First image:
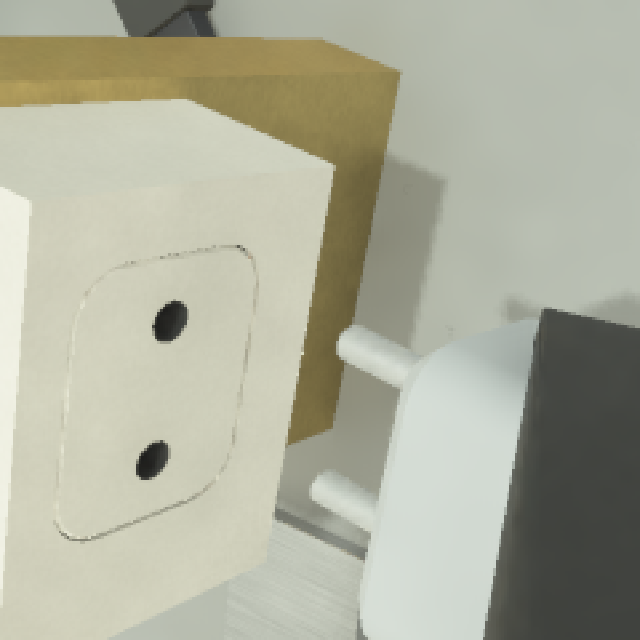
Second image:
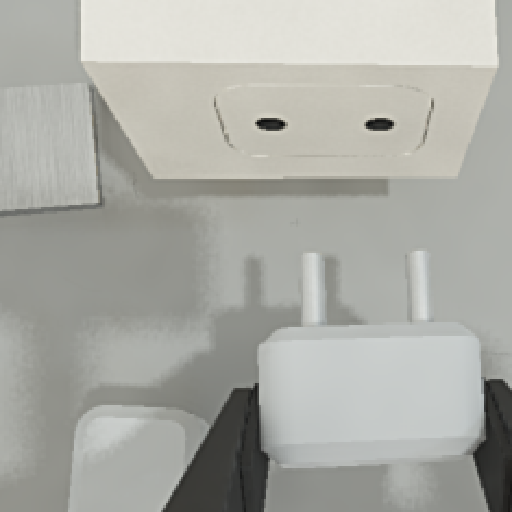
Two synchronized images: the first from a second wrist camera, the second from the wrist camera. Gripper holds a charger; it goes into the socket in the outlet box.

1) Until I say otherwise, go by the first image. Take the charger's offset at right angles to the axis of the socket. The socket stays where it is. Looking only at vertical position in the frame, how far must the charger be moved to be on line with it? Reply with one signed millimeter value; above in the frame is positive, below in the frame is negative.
-7.4 mm
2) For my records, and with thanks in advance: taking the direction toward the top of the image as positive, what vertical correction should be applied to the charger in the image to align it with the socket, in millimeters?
-7.4 mm
